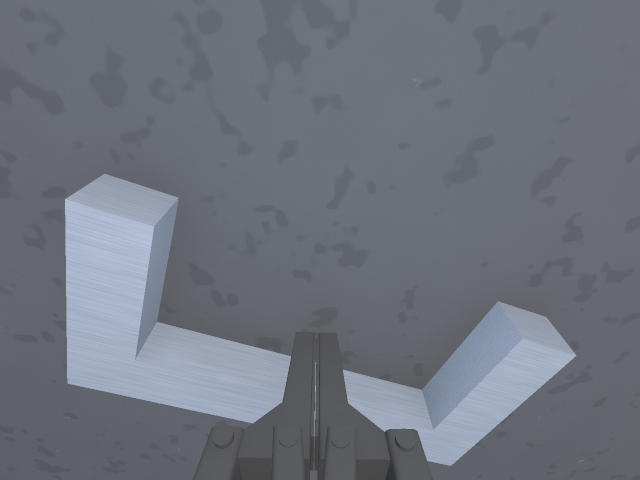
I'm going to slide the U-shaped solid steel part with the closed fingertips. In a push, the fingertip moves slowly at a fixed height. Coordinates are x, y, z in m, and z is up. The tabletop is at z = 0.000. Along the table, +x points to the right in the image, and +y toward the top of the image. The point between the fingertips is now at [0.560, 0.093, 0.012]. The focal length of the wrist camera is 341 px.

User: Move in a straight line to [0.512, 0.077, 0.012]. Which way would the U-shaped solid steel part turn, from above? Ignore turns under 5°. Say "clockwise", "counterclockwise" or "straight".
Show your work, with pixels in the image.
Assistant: The push goes from [316, 350] to [183, 379].
In the image, it goes mostly left.
The center of mass is at [302, 369]. Projected to the push's height, it's at [301, 376].
The push's line passes above the center of mass.
Pushing left, above the center of mass, turns it counterclockwise.
Answer: counterclockwise
